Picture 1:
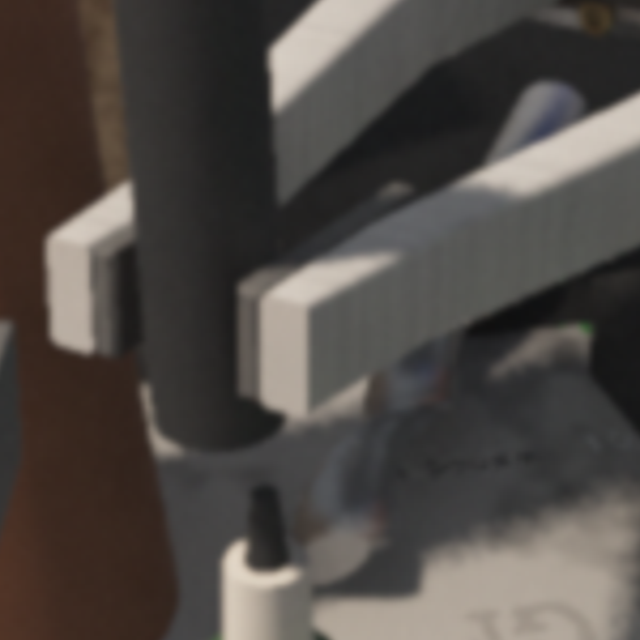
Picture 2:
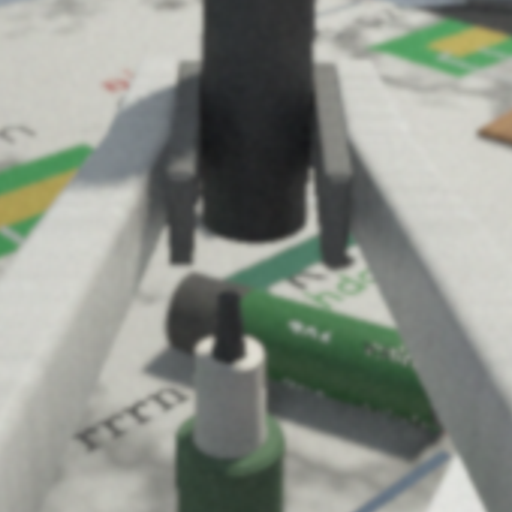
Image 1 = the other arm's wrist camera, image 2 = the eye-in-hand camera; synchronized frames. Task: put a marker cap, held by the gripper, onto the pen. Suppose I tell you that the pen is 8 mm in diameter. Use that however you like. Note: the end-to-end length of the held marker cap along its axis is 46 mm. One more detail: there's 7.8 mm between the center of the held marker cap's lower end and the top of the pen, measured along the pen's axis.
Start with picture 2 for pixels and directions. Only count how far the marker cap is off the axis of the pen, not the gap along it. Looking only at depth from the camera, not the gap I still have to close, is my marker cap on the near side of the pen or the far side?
It's on the far side.

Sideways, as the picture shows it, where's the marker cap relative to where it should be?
Too far right

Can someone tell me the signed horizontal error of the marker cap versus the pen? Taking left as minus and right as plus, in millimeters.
+2.7 mm

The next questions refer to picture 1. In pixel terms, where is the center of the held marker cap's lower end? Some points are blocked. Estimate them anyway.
(220, 417)

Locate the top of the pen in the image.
(264, 492)

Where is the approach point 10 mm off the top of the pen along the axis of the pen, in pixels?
(260, 391)

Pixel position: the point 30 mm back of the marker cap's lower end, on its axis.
(196, 75)

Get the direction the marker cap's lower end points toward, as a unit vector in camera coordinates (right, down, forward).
[0.04, 0.86, 0.52]

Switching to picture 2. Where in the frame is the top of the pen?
(228, 296)

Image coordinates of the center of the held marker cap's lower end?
(253, 220)

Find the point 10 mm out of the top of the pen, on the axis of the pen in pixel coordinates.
(228, 211)

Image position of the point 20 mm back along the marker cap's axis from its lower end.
(258, 38)

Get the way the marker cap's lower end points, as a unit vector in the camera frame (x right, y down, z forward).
[-0.02, 0.93, 0.36]

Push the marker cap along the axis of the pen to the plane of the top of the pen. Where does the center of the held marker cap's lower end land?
(253, 286)

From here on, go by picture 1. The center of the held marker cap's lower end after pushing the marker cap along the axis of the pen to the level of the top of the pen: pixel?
(224, 496)
